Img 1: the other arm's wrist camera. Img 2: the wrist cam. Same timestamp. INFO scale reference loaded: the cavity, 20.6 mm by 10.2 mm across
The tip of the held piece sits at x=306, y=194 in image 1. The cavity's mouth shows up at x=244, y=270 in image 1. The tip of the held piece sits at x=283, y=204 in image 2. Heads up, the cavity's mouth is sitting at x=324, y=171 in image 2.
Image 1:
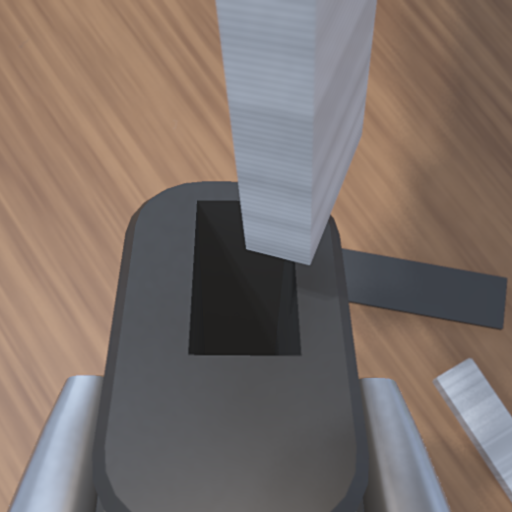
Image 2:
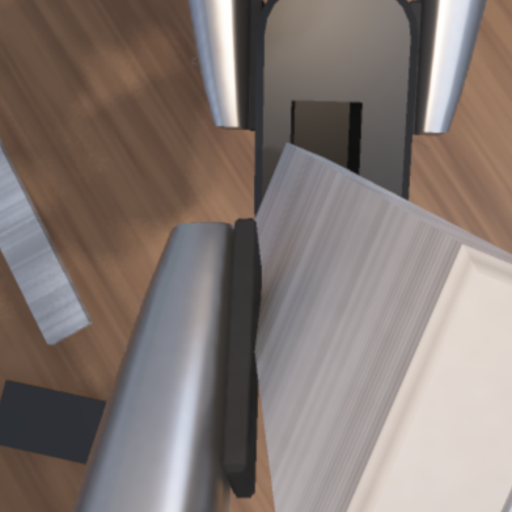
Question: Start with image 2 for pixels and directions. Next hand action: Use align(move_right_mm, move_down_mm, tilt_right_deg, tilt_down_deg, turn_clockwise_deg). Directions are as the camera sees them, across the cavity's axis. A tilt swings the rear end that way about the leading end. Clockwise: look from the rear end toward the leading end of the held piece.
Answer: align(5.8, -3.3, -6, 6, -21)

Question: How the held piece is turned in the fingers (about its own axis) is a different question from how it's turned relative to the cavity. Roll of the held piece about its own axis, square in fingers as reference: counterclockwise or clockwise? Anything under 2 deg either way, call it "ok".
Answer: Clockwise
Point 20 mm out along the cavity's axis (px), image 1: x=250, y=83
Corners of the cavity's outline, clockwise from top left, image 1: x=196, y=200, x=290, y=201, x=301, y=356, x=187, y=355
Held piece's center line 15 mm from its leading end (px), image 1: x=308, y=49
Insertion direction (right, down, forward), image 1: [-0.01, 0.57, 0.82]
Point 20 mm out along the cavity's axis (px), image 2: x=327, y=203
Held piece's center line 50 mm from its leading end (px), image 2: x=329, y=279
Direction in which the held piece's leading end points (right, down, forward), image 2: [-0.09, -0.12, 0.99]
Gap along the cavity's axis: 6.8 mm
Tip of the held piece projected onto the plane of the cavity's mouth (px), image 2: x=284, y=193
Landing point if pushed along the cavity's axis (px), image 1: x=299, y=246
